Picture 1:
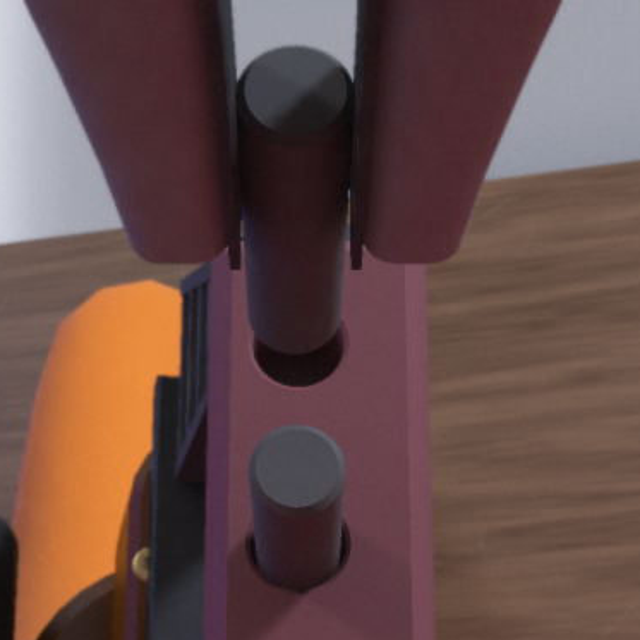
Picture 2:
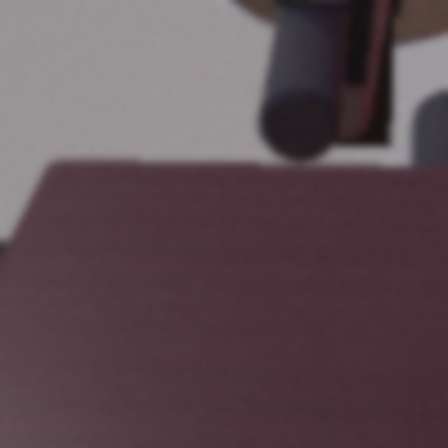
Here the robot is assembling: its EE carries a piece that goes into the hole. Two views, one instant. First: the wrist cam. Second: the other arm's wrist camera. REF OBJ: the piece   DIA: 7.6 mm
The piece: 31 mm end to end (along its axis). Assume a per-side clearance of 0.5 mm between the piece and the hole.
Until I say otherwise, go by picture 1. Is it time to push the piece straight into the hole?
No. Move the piece 5.7 mm to the far side. Then guide it straight in.
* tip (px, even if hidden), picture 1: x=294, y=314
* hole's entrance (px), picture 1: x=298, y=342
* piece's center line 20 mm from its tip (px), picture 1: x=295, y=181
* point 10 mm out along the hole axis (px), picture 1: x=297, y=295
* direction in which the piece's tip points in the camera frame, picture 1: [-0.01, 0.34, 0.94]
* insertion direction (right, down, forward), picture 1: [0.00, 0.31, 0.95]
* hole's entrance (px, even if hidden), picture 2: x=207, y=240
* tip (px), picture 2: x=298, y=128
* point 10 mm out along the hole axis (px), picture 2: x=224, y=175
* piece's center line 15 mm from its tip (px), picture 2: x=307, y=56
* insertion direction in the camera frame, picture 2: [-0.08, 0.62, -0.78]
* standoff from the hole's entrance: 17.9 mm
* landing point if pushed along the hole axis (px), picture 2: x=278, y=239
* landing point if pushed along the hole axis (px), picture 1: x=295, y=399

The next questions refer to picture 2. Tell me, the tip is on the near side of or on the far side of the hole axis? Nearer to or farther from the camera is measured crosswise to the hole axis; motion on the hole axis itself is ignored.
near side

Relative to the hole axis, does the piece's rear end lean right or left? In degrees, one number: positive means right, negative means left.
-1
